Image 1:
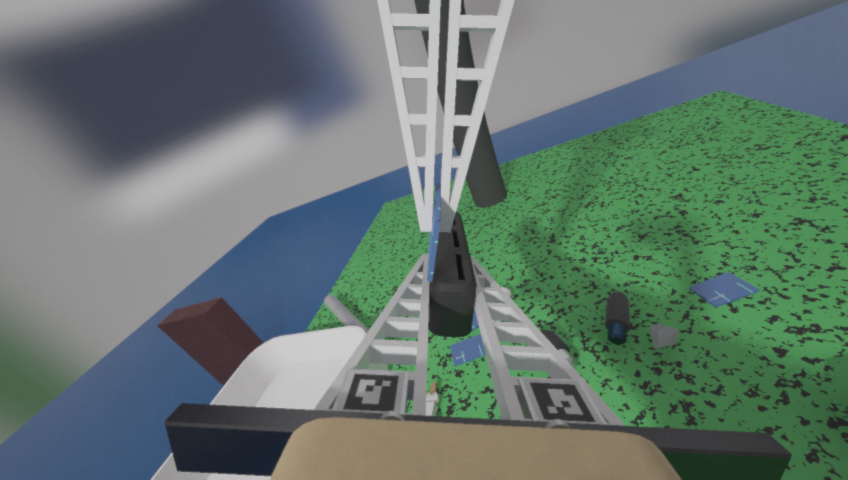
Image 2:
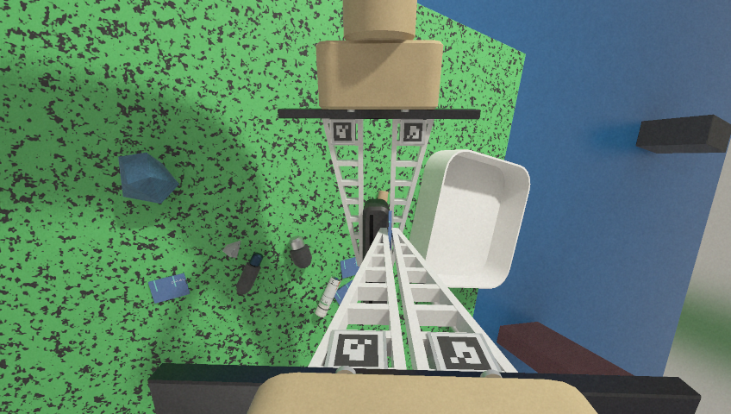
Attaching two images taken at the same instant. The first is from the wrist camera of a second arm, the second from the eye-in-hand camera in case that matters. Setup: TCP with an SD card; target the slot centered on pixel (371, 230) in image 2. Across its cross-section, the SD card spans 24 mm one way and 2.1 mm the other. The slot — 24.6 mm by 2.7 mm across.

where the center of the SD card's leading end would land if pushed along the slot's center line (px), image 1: [430, 268]
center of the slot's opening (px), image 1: [459, 266]
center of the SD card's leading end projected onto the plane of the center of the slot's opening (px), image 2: [389, 226]
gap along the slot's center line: 3.8 mm
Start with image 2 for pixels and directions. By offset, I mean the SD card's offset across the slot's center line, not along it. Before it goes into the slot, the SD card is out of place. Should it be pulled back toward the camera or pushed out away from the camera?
Pushed out
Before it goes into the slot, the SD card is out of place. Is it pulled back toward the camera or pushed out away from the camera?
Pulled back
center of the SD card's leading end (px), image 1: [430, 260]
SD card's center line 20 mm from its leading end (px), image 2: [389, 229]
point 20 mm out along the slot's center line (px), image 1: [463, 224]
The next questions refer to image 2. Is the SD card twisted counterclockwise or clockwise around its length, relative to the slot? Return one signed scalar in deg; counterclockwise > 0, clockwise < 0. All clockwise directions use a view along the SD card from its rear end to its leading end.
0
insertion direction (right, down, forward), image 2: [0.04, -0.27, 0.96]
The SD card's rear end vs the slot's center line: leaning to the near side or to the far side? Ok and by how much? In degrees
near side, 18°
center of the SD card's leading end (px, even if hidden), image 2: [389, 228]
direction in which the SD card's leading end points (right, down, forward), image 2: [0.09, 0.03, 1.00]
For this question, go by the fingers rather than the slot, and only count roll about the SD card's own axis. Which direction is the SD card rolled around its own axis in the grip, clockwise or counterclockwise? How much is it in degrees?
clockwise, 1°
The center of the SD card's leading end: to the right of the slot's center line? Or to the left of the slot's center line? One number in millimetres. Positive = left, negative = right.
-13.6
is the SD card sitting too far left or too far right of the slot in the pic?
too far right
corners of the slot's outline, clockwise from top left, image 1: [455, 254], [460, 254], [465, 280], [458, 280]
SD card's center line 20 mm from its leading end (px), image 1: [435, 225]
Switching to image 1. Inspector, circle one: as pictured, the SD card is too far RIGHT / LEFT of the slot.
Left
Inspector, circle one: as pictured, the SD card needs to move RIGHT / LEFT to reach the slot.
Right
